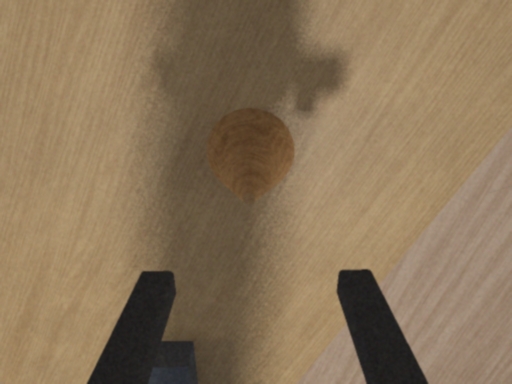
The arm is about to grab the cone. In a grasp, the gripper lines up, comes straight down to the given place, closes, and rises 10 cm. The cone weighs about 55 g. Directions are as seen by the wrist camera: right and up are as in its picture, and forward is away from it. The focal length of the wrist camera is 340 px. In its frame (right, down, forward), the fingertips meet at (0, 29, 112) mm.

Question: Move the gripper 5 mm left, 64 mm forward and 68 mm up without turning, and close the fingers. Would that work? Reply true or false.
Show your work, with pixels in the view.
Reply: Open fingertips: (195, 118) and (298, 117)
Their height above the table: 59 mm
Way in: clear.
Between the pads: nothing. They close 22 mm to the side of it.
Answer: false
